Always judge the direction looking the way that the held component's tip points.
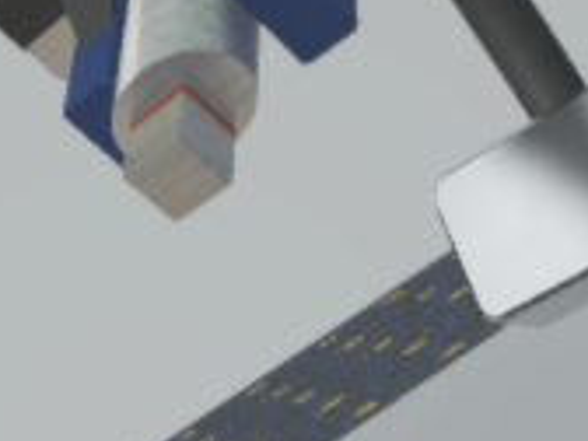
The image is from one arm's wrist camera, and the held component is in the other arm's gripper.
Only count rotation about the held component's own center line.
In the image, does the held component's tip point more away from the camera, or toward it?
toward
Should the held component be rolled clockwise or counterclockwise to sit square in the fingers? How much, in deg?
0.0°
